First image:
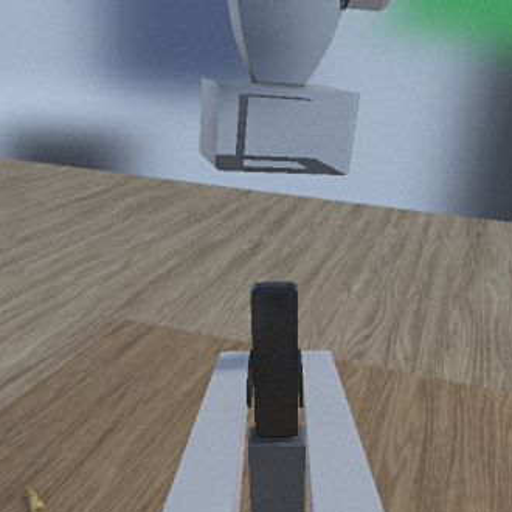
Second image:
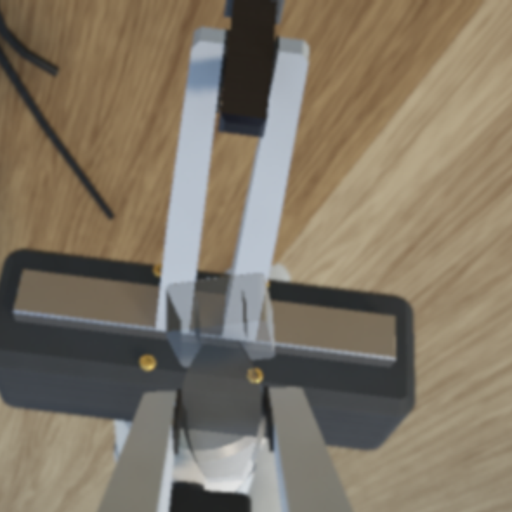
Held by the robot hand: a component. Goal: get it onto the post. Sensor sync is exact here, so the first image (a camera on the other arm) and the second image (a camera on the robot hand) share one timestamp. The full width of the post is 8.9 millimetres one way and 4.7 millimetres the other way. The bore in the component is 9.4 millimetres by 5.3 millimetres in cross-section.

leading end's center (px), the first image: [270, 163]
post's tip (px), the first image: [273, 284]
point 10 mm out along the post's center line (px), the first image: [273, 231]
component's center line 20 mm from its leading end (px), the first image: [284, 6]
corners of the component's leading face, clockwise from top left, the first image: [197, 152], [315, 157], [350, 176], [216, 171]
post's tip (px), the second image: [241, 129]
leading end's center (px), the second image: [220, 298]
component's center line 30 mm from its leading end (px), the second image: [224, 439]
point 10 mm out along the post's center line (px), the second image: [237, 171]
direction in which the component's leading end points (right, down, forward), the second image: [-0.01, -0.92, 0.39]
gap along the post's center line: 25 mm
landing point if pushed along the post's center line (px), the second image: [230, 197]
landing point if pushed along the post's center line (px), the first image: [273, 322]
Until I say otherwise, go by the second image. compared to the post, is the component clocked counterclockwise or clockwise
counterclockwise
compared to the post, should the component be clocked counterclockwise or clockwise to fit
clockwise
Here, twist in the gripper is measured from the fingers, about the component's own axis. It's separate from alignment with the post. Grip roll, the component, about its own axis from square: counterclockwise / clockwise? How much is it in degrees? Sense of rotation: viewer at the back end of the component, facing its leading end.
counterclockwise, 9 deg
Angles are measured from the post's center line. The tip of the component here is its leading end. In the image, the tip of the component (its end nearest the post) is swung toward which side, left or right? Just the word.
left
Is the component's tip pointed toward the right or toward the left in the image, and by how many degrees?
Toward the left, 6°
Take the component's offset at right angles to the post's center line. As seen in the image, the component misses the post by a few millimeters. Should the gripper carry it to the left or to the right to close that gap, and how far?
To the right, 1 mm
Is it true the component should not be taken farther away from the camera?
Yes
